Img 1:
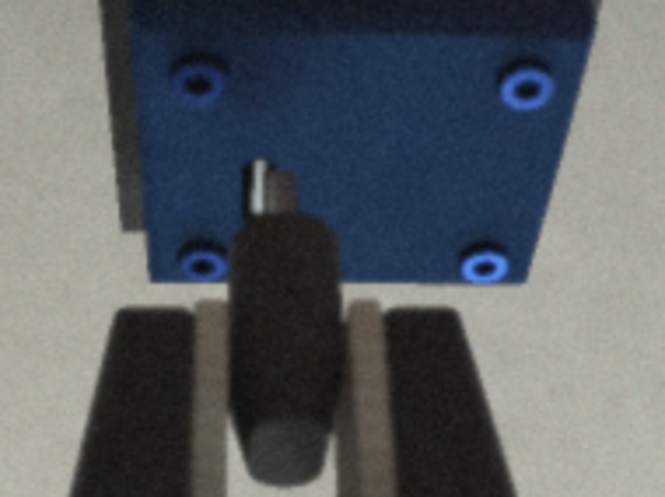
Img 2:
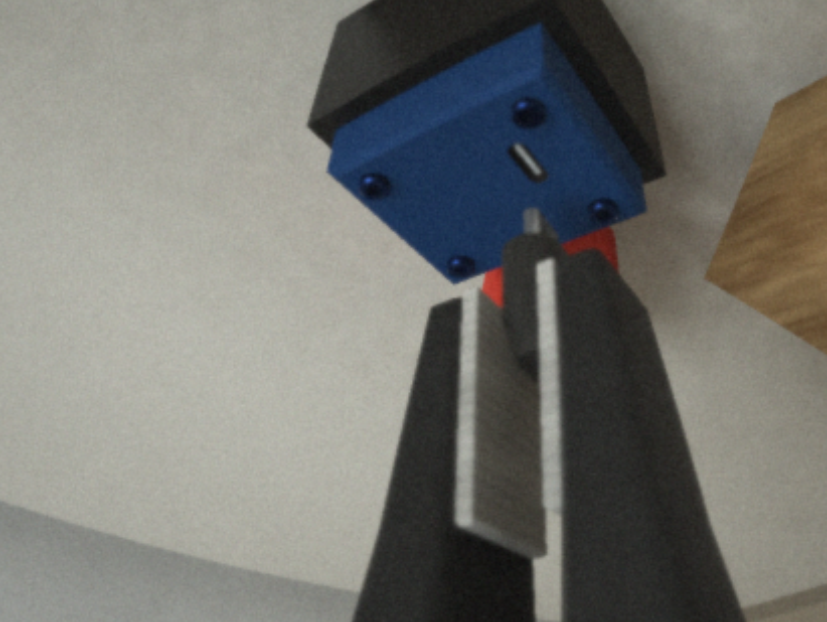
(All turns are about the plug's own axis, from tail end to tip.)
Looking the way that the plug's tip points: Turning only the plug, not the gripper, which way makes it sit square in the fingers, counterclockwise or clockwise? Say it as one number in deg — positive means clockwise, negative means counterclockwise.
-2
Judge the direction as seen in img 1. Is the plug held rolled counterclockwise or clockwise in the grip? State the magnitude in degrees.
Clockwise, 2 deg
